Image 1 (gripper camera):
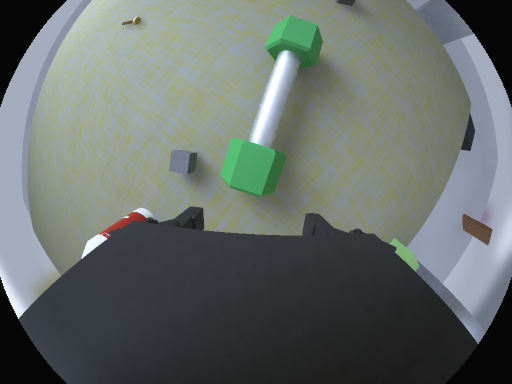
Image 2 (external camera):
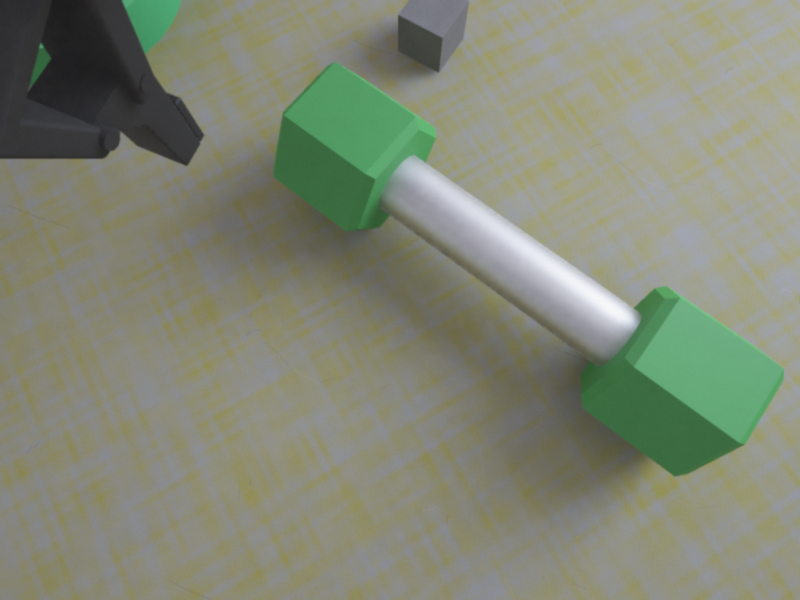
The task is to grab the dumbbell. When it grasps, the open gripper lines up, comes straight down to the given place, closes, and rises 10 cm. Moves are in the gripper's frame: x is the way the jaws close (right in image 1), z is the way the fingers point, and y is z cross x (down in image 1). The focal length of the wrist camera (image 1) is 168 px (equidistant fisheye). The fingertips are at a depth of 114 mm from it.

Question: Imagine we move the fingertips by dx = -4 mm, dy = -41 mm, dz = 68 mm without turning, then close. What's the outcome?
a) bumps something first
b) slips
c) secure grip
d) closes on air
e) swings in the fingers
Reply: e
